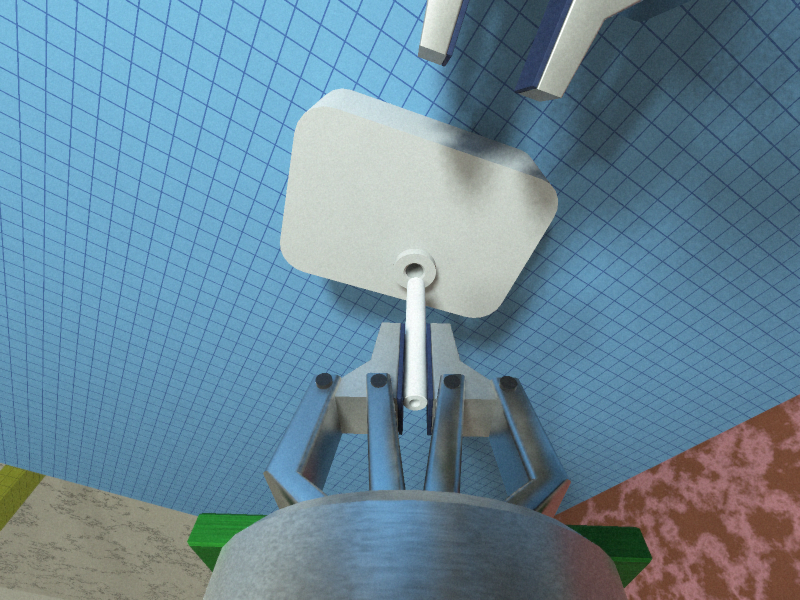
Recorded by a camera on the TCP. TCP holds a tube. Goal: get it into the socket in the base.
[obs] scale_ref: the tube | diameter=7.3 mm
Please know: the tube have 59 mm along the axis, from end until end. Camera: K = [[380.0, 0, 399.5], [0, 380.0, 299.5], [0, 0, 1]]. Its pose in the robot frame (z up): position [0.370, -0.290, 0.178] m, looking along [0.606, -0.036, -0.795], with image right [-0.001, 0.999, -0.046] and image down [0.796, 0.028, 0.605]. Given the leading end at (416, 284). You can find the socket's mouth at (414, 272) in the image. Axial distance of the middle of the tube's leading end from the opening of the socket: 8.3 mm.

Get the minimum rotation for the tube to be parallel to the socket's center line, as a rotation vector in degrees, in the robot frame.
[0, 0, 0]
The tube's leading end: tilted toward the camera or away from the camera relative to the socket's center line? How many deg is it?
0°
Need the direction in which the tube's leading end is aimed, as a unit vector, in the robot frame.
[0.00, -0.01, -1.00]
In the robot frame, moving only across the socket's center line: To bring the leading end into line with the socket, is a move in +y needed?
no
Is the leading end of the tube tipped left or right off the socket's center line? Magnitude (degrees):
0°
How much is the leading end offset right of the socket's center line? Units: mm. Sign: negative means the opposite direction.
+0.8
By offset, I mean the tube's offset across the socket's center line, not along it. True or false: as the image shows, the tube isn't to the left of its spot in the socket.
True
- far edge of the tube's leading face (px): (415, 291)
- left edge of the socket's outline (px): (405, 272)
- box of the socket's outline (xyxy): [405, 264, 423, 279]
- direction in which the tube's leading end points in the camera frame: [0.04, -0.60, 0.80]
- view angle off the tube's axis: 35°
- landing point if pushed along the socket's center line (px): (416, 273)
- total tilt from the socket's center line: 0°
